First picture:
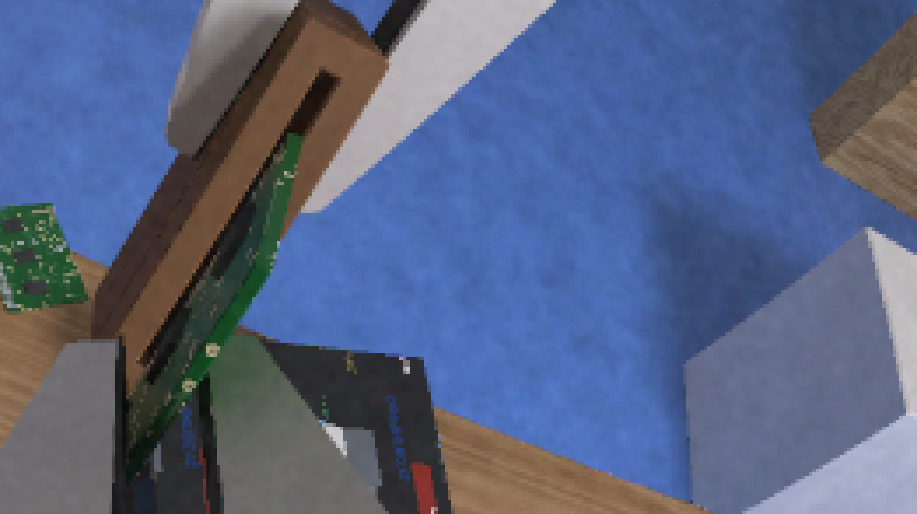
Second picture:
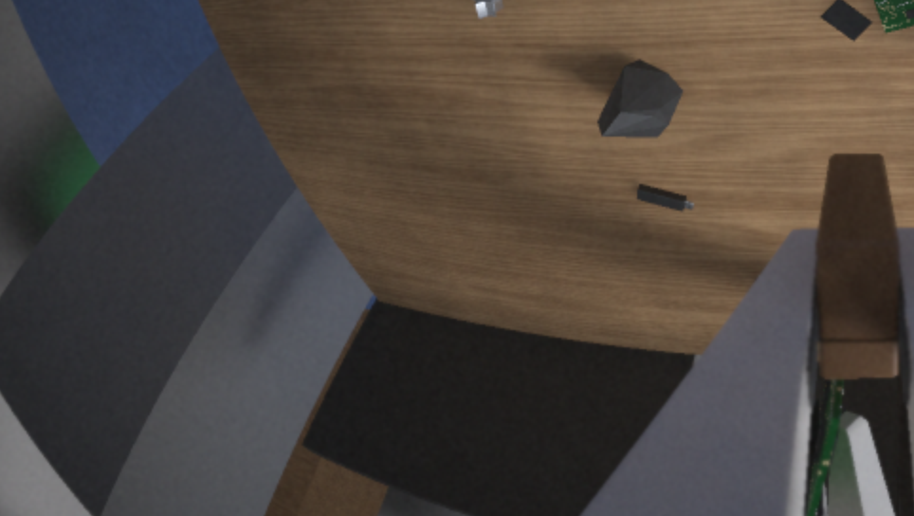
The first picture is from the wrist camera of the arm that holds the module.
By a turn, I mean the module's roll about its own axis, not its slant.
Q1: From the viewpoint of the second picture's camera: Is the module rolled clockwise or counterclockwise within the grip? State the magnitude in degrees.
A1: Counterclockwise, 29.7 deg
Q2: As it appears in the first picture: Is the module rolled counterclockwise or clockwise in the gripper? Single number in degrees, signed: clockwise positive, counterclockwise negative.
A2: 29.7
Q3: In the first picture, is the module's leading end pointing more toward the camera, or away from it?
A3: Away
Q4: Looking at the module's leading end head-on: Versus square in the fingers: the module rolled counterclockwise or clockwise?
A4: Counterclockwise
